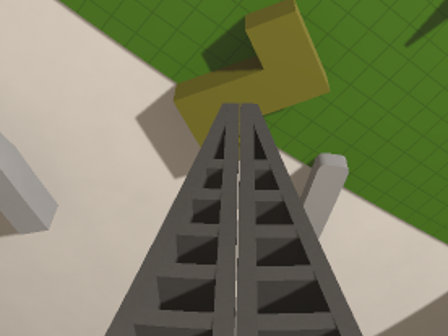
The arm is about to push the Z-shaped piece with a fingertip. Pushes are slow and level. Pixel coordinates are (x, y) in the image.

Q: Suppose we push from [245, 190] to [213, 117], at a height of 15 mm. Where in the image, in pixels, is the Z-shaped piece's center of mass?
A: [251, 88]

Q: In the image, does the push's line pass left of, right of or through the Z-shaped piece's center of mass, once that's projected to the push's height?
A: Left of it

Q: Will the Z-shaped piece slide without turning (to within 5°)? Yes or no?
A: No
